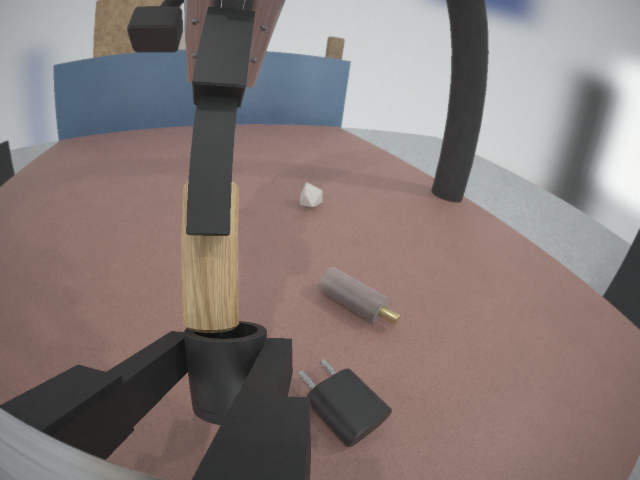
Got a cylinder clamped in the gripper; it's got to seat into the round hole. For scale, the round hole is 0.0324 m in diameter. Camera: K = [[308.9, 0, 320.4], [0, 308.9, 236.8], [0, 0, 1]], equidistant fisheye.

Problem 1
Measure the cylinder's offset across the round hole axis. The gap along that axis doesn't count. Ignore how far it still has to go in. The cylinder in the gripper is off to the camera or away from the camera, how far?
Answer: Away from the camera, 5 mm.
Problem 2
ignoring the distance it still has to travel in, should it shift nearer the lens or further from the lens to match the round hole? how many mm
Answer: nearer the lens, 5 mm
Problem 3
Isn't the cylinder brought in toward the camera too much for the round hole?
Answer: No
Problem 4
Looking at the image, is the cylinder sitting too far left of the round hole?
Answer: Yes
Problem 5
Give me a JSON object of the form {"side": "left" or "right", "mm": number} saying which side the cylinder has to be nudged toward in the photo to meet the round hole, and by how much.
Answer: {"side": "right", "mm": 7}
